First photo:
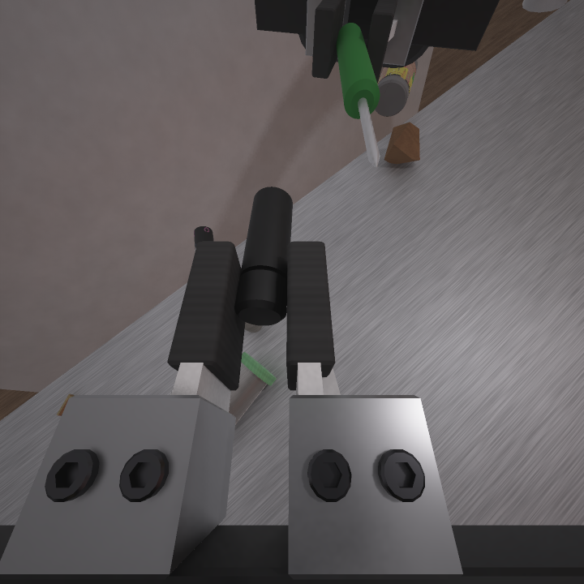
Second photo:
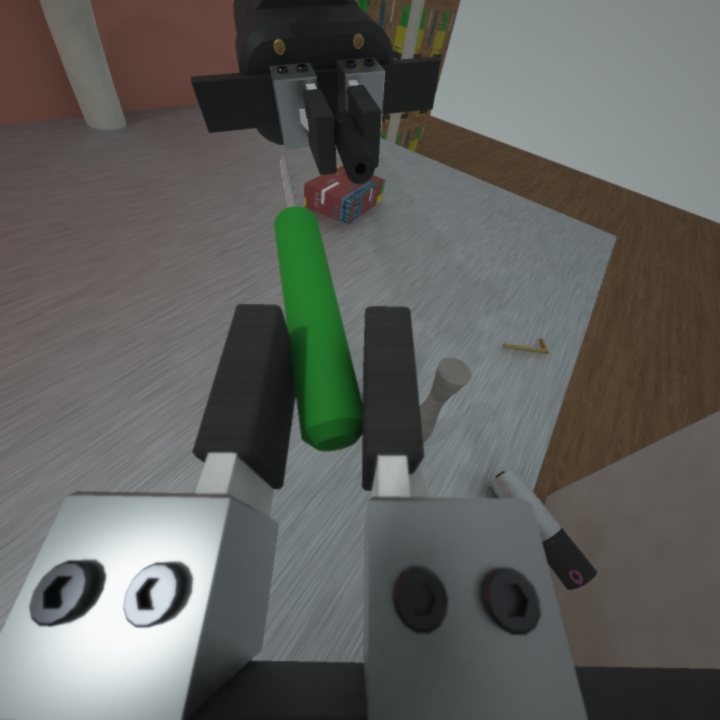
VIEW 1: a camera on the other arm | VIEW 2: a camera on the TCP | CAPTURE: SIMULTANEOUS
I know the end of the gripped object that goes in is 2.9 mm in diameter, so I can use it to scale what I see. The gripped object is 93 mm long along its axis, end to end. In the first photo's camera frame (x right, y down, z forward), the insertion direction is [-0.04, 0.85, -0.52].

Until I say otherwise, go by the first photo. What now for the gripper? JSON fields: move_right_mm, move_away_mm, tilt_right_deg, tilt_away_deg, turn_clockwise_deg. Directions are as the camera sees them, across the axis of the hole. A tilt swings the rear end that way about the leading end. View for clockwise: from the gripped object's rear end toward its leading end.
{"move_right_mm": -26.5, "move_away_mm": 5.1, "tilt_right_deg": 0, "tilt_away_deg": 0, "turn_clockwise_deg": 0}
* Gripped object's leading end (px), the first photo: [376, 167]
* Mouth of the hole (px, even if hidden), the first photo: [273, 203]
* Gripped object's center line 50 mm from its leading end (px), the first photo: [357, 81]
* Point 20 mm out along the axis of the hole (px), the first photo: [278, 160]
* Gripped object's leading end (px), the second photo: [283, 156]
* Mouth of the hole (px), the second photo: [360, 168]
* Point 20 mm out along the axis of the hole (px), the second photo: [374, 201]
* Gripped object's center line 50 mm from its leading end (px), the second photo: [303, 264]
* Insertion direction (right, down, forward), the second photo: [-0.22, -0.83, 0.51]
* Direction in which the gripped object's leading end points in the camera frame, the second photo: [-0.22, -0.83, 0.51]
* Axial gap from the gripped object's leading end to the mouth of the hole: 4.0 mm
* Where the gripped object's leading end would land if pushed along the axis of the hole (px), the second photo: [282, 149]
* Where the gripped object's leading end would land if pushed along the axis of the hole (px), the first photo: [378, 177]
